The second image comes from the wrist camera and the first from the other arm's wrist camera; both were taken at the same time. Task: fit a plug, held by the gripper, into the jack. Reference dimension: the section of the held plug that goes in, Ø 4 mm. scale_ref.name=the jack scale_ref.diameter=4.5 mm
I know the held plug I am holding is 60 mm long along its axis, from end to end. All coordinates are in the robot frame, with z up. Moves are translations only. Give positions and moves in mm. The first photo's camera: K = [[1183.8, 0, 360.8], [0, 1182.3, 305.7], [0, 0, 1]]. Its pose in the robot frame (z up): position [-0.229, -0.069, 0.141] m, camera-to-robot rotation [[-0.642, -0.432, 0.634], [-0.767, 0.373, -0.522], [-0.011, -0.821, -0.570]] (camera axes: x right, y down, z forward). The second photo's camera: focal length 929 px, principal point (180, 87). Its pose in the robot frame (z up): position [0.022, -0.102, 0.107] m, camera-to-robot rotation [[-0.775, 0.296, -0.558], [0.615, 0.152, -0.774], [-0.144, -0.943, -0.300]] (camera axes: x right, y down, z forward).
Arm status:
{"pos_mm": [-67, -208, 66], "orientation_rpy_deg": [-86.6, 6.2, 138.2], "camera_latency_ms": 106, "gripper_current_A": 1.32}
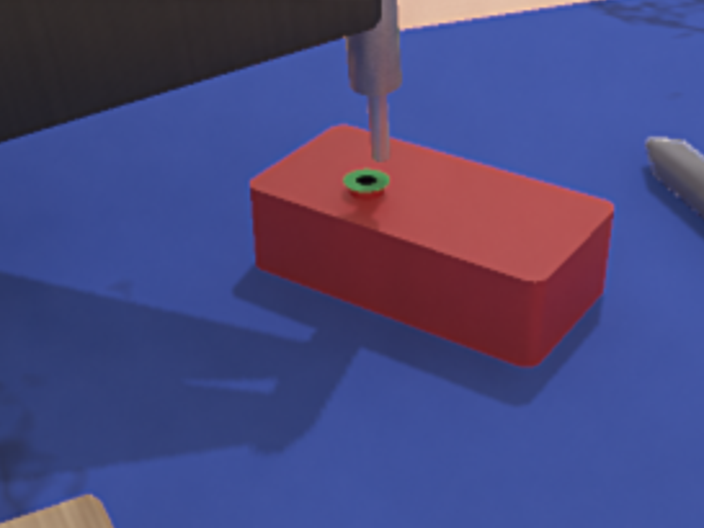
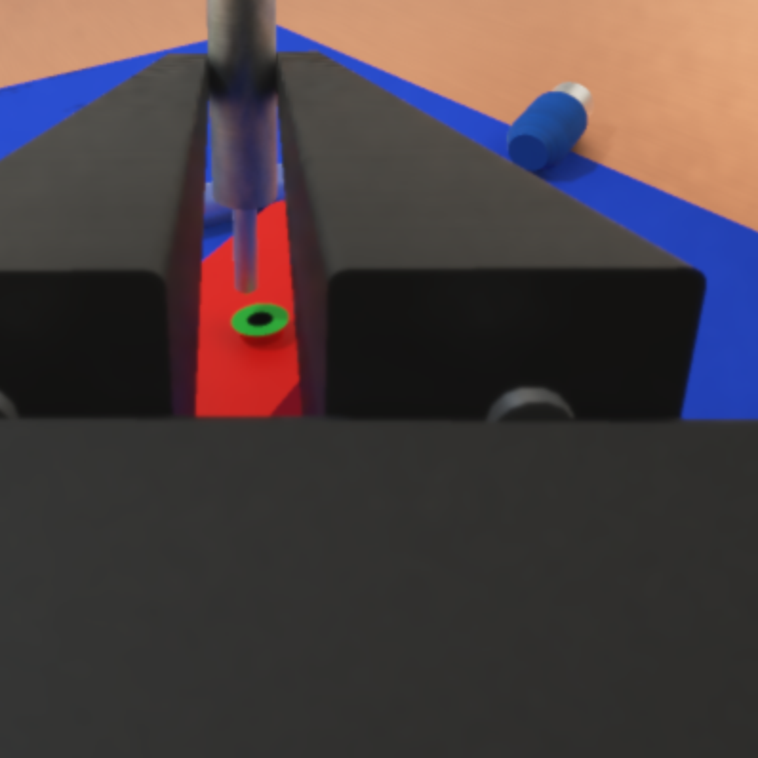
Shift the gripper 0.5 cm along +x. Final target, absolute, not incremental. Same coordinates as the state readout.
[-62, -208, 66]
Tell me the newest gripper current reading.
1.32 A
